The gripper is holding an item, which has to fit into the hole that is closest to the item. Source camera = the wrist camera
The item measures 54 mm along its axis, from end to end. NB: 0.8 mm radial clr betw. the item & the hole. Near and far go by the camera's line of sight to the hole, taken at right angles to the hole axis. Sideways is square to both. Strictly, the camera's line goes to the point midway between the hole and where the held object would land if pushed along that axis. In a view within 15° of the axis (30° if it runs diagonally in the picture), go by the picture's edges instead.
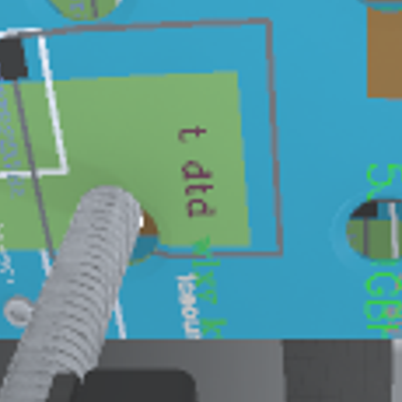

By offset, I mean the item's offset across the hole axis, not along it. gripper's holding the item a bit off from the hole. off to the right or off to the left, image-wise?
to the left
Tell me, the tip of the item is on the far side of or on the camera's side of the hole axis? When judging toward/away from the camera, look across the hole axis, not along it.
camera's side
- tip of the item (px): (110, 212)
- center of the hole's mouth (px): (119, 237)
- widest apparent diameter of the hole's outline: 77 px
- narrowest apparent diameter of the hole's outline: 63 px
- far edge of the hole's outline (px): (107, 266)
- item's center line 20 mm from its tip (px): (69, 321)
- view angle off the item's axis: 36 degrees
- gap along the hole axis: 2.0 mm
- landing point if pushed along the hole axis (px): (114, 203)
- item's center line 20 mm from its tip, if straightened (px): (68, 318)
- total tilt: 1 degree
